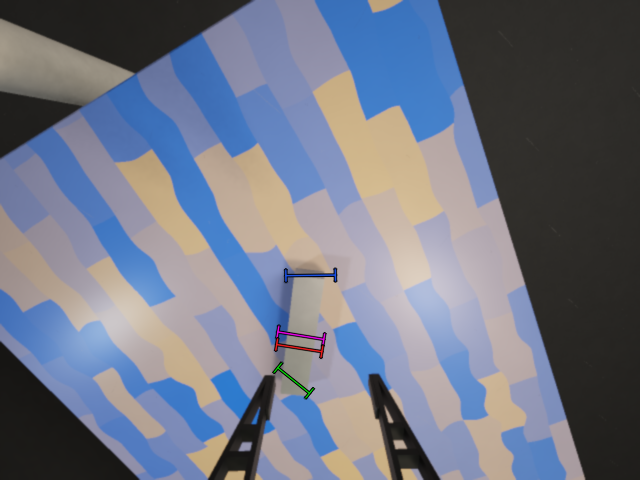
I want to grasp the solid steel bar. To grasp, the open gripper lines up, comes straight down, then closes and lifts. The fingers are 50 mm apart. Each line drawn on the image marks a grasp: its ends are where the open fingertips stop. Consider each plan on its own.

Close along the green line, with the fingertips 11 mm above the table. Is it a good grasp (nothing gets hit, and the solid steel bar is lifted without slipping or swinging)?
No

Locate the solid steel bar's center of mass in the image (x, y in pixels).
[301, 335]

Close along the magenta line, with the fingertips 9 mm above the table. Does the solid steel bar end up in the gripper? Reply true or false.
true

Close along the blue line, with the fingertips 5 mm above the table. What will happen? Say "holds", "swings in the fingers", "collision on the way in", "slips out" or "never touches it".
swings in the fingers
